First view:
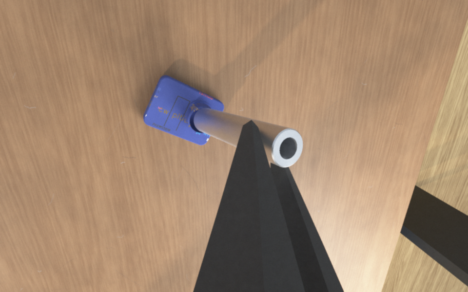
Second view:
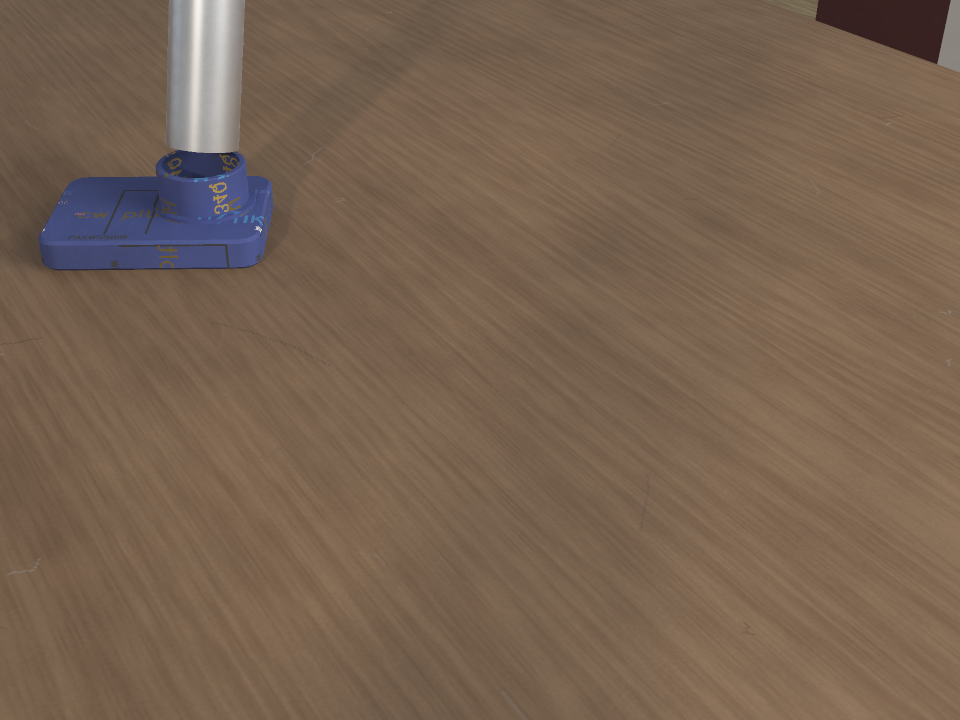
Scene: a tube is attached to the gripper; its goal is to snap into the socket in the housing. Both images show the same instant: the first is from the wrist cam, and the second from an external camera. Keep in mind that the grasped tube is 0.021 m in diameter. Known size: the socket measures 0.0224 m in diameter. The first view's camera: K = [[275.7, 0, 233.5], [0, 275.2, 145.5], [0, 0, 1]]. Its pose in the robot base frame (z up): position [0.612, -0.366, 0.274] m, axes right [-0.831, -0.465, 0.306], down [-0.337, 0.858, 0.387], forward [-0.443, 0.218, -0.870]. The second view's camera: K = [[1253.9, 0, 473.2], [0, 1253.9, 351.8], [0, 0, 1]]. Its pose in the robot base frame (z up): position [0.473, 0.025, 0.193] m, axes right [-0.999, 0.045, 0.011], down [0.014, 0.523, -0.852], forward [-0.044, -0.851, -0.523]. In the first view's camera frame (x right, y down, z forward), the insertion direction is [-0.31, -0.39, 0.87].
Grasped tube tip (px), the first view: (205, 119)
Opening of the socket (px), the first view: (202, 120)
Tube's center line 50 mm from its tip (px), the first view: (233, 129)
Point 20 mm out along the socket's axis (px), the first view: (207, 128)
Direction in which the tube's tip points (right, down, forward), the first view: [-0.48, -0.22, 0.85]
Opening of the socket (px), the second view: (200, 162)
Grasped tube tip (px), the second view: (202, 146)
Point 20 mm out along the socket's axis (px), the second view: (193, 97)
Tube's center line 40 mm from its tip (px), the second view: (207, 5)
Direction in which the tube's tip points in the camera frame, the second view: [-0.10, 0.95, 0.31]
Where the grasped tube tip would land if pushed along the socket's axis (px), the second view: (203, 159)
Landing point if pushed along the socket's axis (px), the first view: (204, 118)

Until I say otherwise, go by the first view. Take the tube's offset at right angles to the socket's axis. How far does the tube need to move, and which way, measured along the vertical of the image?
2.0 mm toward the bottom

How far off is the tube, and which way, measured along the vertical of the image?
2.0 mm toward the top

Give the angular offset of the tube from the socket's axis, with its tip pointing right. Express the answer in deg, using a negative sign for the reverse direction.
-11

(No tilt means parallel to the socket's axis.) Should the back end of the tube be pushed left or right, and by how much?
Left, 11°

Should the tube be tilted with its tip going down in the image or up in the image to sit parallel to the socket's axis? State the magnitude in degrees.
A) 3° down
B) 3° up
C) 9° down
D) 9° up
D

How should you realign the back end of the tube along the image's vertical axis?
Tilt it down

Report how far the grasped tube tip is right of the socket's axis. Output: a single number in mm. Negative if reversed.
1.7

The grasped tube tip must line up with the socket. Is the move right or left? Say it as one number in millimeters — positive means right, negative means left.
-1.7
